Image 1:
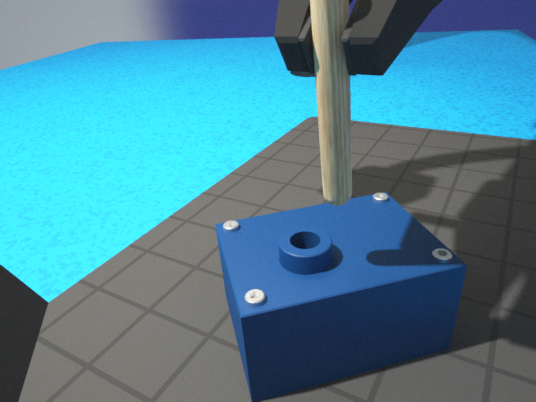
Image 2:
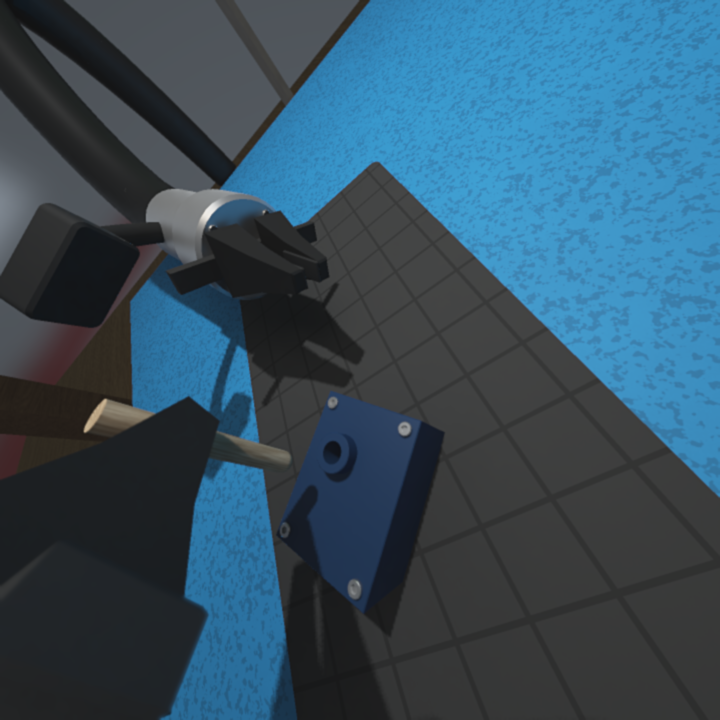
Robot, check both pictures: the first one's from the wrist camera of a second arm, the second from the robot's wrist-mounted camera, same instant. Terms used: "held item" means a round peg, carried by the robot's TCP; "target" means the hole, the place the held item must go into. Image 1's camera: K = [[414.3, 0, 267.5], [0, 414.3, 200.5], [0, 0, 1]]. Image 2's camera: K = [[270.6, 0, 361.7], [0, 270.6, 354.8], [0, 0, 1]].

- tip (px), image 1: (337, 202)
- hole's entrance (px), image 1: (305, 239)
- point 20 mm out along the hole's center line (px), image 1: (303, 185)
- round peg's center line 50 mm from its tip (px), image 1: (330, 28)
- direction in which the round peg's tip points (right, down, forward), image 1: [0.13, 0.79, 0.60]
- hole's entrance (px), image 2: (332, 452)
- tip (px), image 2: (289, 463)
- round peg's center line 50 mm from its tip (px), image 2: (158, 430)
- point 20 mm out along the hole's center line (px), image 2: (301, 449)
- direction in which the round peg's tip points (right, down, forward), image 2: [0.55, 0.46, 0.69]
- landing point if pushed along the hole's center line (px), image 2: (314, 464)
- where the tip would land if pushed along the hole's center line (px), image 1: (337, 246)
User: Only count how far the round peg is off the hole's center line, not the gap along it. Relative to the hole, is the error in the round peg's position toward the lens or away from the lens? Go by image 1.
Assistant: Toward the lens
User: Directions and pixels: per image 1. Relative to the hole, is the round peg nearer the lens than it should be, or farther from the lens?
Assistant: Nearer
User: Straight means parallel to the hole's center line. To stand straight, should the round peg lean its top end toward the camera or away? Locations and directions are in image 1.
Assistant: away
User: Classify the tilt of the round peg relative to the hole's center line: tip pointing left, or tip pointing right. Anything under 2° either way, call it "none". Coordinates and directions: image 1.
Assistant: right
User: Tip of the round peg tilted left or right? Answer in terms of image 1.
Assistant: Right
